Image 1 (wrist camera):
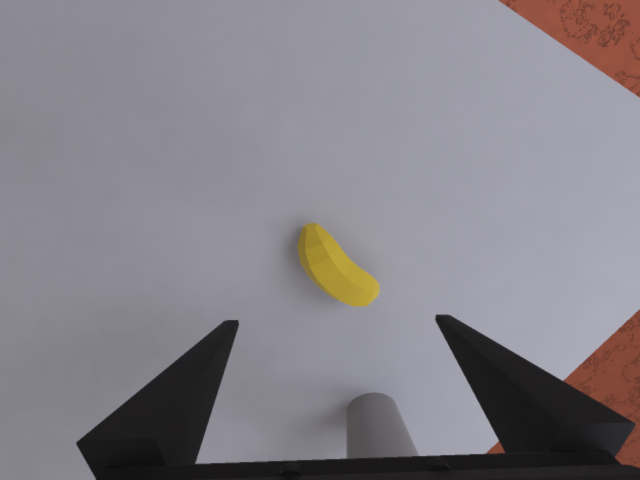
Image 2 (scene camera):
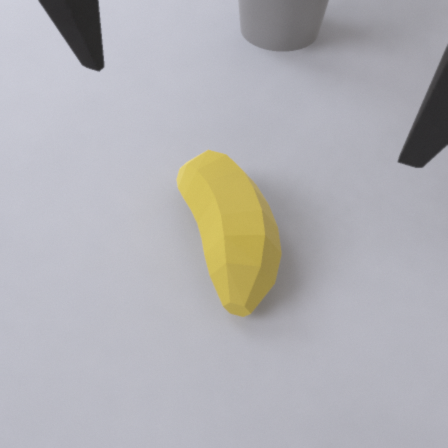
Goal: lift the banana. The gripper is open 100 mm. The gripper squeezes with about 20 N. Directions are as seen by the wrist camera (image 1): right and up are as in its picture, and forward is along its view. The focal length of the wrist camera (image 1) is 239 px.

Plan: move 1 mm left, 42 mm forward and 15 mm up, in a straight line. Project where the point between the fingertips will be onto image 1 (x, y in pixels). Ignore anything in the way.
(331, 276)

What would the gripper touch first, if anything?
Nothing

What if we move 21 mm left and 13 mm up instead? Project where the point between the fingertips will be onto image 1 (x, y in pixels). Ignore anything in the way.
(296, 293)

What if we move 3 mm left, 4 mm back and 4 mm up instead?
(332, 313)

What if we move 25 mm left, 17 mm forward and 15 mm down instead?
(293, 336)

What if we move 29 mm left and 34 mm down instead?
(280, 386)

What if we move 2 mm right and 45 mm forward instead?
(335, 298)

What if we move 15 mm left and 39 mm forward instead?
(311, 300)

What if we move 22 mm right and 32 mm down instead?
(381, 382)

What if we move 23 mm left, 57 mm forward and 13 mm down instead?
(301, 311)
